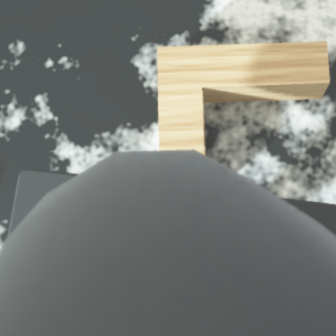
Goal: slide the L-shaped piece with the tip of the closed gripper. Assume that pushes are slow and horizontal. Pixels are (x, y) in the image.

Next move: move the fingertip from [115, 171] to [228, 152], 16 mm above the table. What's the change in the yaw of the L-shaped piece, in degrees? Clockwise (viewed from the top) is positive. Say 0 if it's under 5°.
-33
